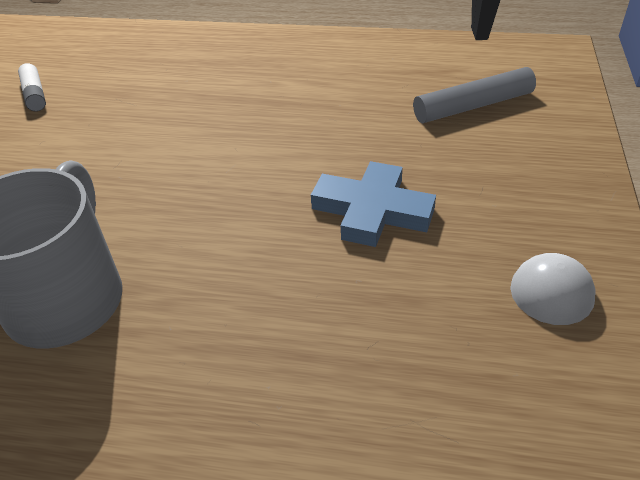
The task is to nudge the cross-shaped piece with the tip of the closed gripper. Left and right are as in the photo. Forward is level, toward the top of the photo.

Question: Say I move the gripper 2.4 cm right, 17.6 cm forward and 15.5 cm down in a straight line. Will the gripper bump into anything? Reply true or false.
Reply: true
